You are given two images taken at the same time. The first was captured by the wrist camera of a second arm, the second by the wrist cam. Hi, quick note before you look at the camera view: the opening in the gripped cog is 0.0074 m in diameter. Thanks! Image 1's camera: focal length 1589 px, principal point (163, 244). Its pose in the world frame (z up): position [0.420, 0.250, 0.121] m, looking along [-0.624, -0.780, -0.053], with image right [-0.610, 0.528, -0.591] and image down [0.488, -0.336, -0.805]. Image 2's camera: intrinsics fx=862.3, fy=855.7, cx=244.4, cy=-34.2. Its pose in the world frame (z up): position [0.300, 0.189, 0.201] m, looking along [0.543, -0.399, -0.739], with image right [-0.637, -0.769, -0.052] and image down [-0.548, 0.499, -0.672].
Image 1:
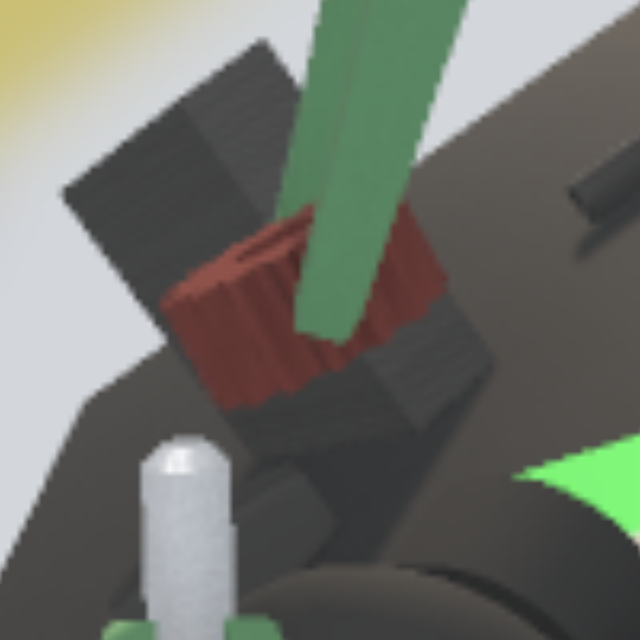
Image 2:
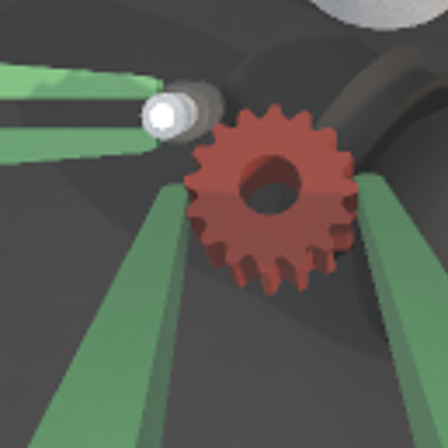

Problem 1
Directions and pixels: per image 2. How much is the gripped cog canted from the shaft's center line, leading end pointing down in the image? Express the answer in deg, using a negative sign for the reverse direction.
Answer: +27.2
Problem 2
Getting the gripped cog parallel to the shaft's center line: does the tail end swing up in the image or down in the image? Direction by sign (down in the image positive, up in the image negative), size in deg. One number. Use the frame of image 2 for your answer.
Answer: +27.2
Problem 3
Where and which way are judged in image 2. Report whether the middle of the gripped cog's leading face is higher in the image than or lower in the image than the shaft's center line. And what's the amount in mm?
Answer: lower, 11.5 mm
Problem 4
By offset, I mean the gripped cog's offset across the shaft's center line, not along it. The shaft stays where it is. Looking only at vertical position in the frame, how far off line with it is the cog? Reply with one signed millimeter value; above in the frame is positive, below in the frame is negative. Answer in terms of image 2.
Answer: -11.5 mm
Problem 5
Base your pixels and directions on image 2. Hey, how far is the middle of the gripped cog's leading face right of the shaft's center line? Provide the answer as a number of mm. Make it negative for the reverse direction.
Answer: +14.9
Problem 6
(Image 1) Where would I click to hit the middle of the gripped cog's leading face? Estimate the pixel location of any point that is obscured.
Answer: (331, 342)
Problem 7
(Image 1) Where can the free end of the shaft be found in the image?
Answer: (184, 443)
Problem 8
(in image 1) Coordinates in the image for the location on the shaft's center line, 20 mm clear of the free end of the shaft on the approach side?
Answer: (175, 149)
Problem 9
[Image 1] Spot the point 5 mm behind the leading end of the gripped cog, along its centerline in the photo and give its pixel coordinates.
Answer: (300, 286)
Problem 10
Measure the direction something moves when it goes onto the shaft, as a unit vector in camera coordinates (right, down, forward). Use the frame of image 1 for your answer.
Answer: [0.03, 1.00, 0.05]
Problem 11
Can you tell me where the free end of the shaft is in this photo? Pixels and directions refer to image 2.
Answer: (162, 116)
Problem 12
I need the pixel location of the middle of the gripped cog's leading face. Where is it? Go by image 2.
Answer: (274, 211)
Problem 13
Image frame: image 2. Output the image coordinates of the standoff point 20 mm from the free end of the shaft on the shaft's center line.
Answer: (137, 123)
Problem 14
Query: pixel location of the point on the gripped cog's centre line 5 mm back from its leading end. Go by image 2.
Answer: (272, 196)
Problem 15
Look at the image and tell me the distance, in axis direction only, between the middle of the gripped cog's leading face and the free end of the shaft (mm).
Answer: 4.8 mm
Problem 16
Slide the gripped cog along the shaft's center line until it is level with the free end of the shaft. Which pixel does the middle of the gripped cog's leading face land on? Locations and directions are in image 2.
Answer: (275, 205)
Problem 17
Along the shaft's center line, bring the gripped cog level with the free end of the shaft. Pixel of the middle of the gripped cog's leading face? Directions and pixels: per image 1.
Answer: (333, 404)
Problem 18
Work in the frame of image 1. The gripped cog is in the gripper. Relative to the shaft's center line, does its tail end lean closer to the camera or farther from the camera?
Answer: closer
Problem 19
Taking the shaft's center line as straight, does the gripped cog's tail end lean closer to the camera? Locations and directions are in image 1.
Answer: yes
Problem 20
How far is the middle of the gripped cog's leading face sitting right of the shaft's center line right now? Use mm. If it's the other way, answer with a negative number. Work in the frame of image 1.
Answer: +10.8
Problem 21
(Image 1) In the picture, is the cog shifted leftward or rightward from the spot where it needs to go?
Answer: It's shifted rightward.
